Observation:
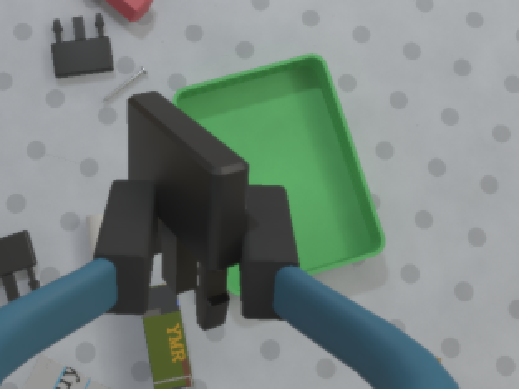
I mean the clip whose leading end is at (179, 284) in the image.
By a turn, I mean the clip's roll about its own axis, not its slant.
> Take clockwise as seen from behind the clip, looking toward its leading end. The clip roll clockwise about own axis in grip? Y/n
No
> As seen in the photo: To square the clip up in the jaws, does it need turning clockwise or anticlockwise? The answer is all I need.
Clockwise
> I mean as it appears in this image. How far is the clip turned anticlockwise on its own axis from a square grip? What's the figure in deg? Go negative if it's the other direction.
+30
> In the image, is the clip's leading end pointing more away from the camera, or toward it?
Away
